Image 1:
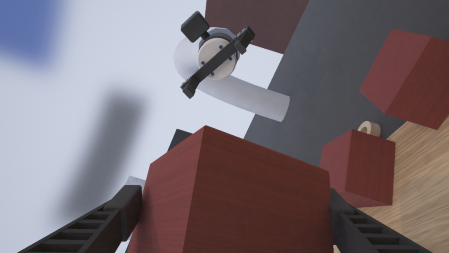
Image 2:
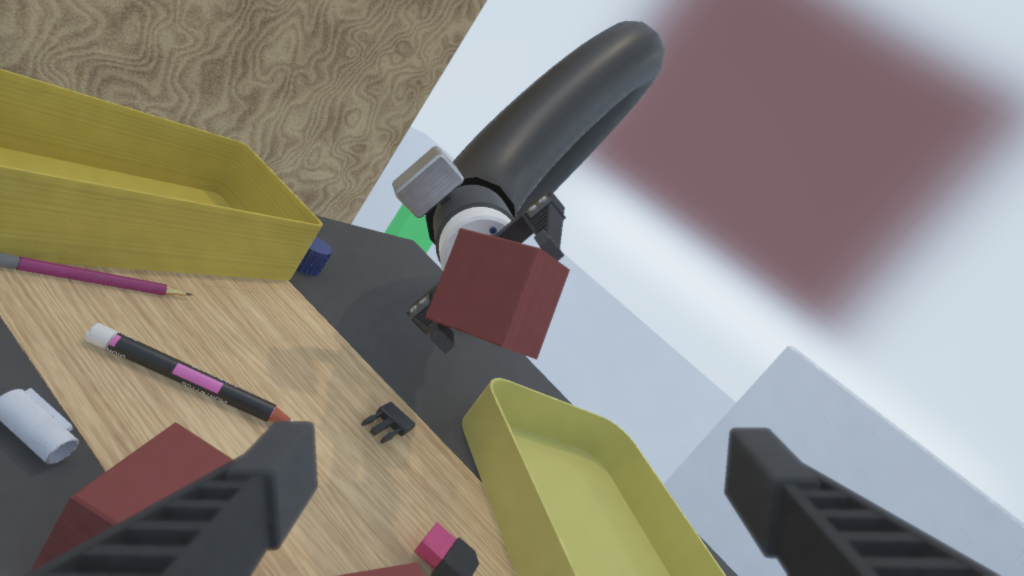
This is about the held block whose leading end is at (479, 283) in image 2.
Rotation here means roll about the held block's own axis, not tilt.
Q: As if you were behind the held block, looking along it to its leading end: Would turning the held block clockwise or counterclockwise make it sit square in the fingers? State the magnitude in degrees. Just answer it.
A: Counterclockwise, 32°
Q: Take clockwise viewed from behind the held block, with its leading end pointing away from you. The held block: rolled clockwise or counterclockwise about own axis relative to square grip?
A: Clockwise
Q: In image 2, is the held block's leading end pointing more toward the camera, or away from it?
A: Toward
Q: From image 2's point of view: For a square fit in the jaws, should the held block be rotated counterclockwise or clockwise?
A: Clockwise
